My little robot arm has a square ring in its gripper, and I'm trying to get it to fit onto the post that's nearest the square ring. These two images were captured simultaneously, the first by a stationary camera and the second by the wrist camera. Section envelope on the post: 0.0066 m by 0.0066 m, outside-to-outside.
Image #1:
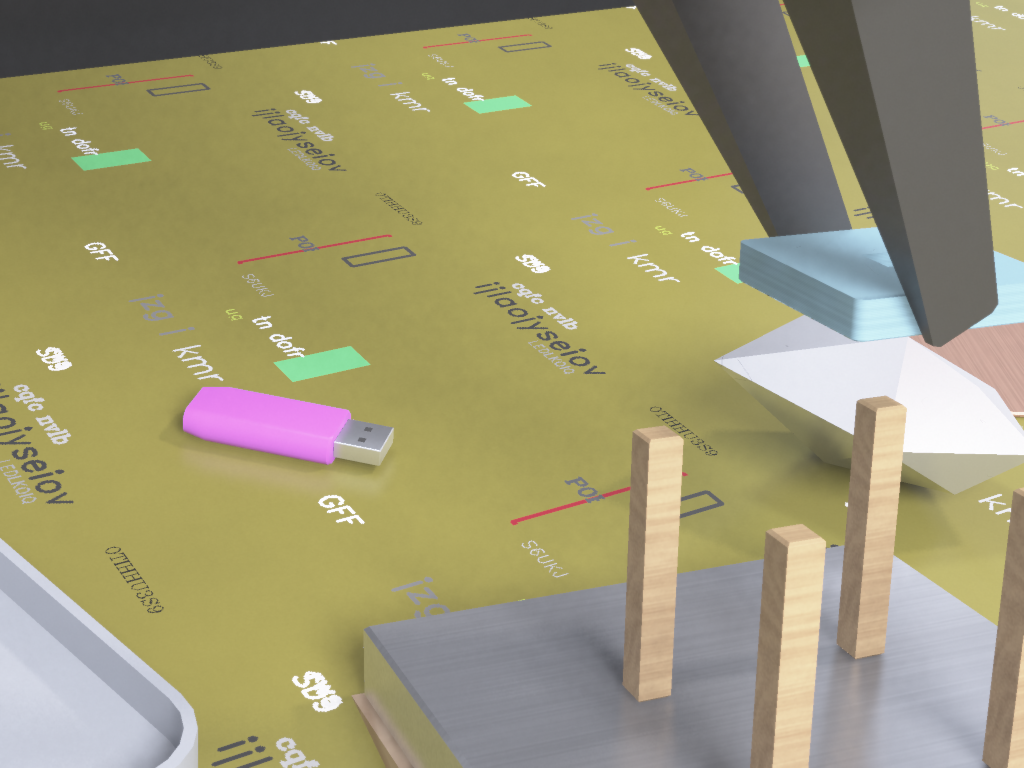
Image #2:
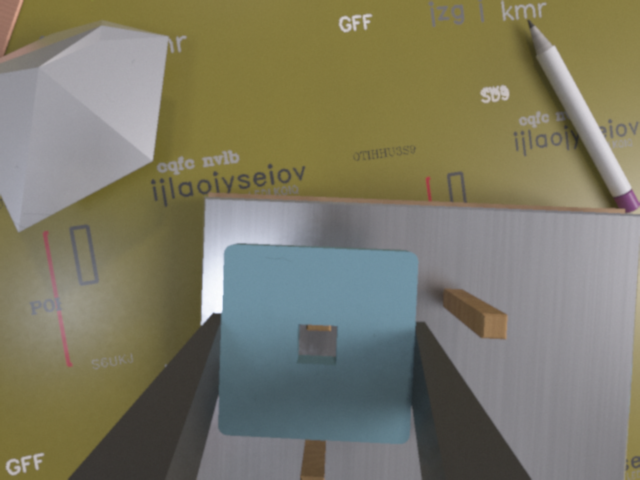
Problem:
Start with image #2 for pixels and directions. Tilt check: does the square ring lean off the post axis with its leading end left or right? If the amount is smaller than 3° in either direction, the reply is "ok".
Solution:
ok
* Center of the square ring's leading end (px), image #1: x=890, y=298
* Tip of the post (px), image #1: x=881, y=401
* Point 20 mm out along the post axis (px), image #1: x=891, y=298
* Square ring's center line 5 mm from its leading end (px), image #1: x=893, y=271
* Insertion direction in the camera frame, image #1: [-0.01, 0.95, 0.33]
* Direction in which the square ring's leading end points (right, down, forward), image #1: [-0.02, 0.94, 0.33]
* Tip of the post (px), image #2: x=318, y=318
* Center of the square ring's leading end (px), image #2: x=318, y=337
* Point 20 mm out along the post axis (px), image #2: x=315, y=335
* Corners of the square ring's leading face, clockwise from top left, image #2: x=230, y=242, x=413, y=250, x=404, y=431, x=224, y=422
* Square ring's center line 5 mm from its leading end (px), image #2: x=317, y=342
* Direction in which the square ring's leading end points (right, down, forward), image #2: [0.02, -0.04, 1.00]
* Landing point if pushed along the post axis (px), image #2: x=320, y=320
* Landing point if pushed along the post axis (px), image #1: x=881, y=402
